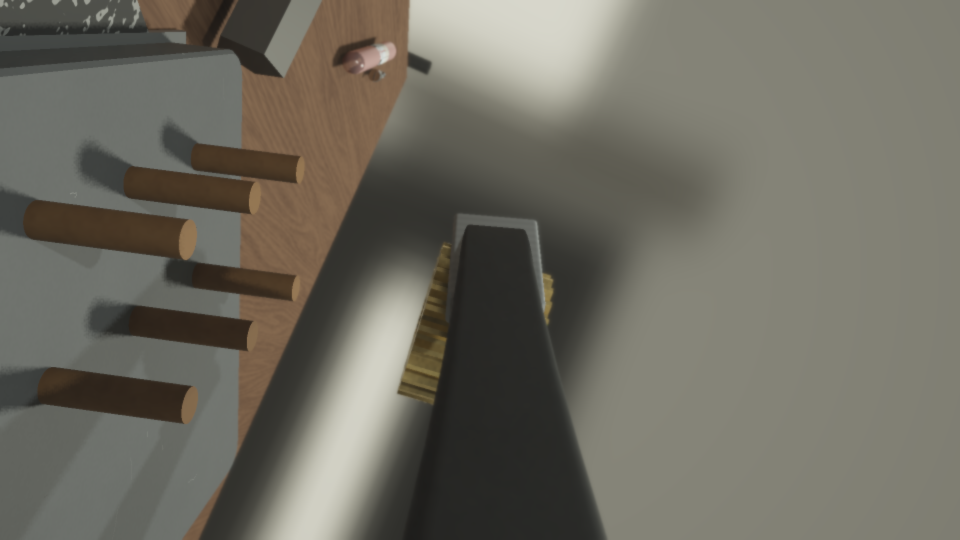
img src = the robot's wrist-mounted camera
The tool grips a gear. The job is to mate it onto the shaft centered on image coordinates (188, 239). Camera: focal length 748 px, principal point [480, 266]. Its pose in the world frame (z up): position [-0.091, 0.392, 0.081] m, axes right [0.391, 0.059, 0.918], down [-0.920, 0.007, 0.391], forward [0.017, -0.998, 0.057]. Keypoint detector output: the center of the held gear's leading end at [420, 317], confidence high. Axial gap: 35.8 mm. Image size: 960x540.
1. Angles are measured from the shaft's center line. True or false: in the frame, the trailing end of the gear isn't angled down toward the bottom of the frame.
False
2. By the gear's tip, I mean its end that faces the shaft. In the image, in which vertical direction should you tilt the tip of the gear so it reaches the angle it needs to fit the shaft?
Down
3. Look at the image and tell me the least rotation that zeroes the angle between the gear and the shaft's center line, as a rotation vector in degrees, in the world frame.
[-6, 10, 1]
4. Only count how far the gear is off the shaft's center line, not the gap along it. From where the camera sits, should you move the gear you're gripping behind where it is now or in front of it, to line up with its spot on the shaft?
In front
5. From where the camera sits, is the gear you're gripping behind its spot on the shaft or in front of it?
Behind
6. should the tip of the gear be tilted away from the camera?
yes
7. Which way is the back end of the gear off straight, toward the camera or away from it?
Away from the camera, by 7°.
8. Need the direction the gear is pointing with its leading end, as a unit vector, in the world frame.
[-0.10, 0.02, -0.99]
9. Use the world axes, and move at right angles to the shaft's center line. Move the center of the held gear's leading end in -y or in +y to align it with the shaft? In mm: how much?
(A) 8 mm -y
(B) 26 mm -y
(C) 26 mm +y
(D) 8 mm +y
D
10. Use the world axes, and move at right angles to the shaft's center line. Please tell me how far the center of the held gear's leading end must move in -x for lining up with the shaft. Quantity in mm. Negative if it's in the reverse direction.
-7
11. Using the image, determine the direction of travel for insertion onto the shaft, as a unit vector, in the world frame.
[-0.27, -0.09, -0.96]
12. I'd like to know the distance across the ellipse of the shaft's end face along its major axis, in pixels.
41 px
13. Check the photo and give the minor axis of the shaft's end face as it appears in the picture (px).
17 px
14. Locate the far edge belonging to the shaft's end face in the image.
[196, 241]
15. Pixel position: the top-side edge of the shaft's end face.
[191, 219]
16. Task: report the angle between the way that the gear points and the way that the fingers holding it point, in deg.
85°
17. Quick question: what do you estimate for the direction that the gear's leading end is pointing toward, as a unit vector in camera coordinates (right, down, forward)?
[-0.95, -0.30, -0.08]
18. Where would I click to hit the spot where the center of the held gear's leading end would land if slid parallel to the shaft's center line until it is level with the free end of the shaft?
[202, 288]
